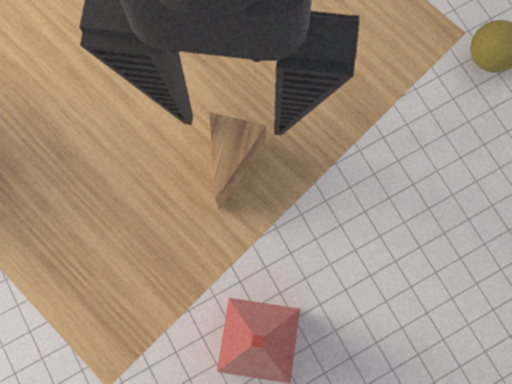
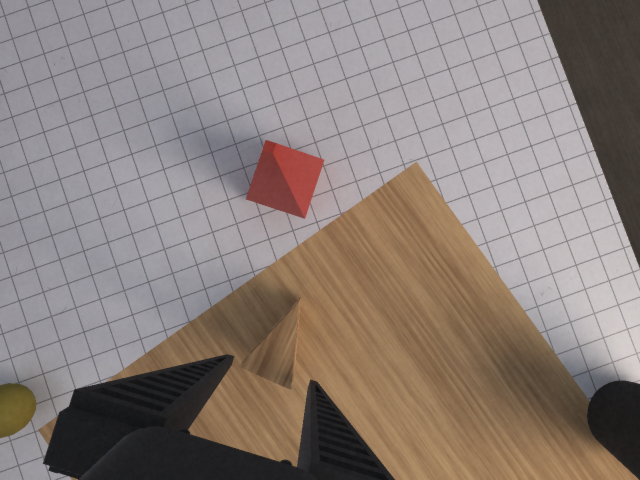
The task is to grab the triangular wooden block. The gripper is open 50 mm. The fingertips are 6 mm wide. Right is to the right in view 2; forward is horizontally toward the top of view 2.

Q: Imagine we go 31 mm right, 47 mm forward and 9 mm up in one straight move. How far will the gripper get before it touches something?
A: All the way
